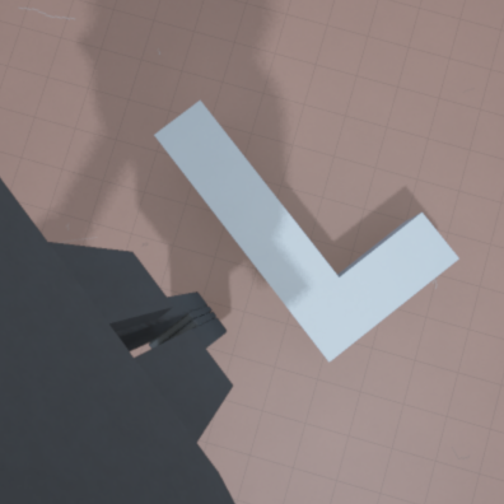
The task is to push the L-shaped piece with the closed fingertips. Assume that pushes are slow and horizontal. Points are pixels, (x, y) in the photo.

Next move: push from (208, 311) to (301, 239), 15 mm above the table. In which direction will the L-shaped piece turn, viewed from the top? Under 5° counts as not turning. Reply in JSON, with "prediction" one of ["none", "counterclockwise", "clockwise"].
{"prediction": "none"}
